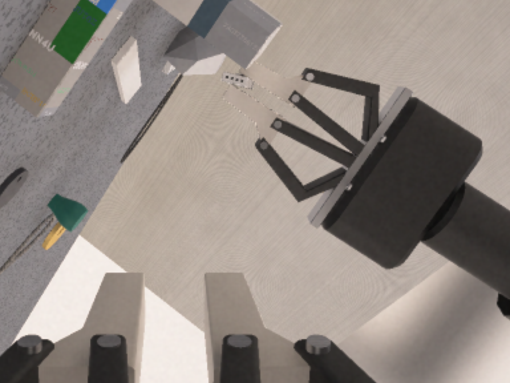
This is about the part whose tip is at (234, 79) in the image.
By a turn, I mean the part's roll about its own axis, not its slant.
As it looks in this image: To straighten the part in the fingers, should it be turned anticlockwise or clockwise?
clockwise
